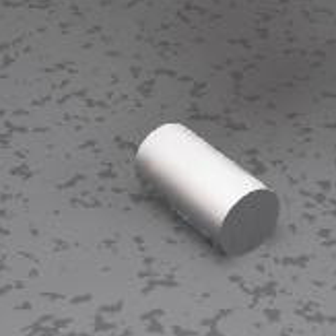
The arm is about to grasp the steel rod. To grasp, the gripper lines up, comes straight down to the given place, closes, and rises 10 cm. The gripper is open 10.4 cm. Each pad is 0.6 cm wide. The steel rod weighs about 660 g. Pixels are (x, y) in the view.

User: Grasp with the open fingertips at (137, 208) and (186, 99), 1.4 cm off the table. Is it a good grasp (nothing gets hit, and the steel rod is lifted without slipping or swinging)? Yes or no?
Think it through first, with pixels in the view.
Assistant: Way in: clear.
The fingers overlap it by 2.4 cm from their tips.
They only catch its edge, so the first finger pushes it aside.
Answer: No
